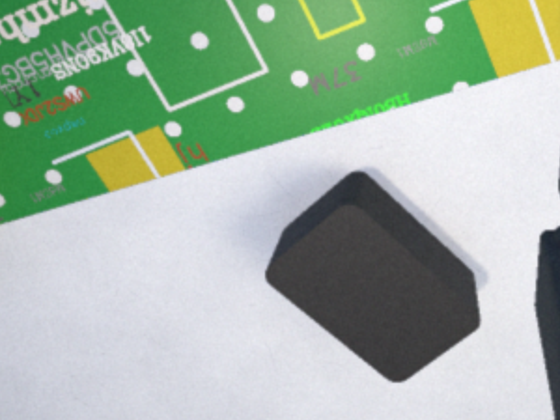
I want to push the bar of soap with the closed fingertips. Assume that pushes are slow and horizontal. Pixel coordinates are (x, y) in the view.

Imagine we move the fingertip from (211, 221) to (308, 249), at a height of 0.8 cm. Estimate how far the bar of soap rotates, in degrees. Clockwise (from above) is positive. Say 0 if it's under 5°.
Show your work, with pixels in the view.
In the view, it goes mostly right.
The center of mass is at (377, 277). Projected to the push's height, it's at (378, 270).
The push's line passes through the center of mass.
Pushing right, through the center of mass, slides it with almost no turn.
Answer: 0
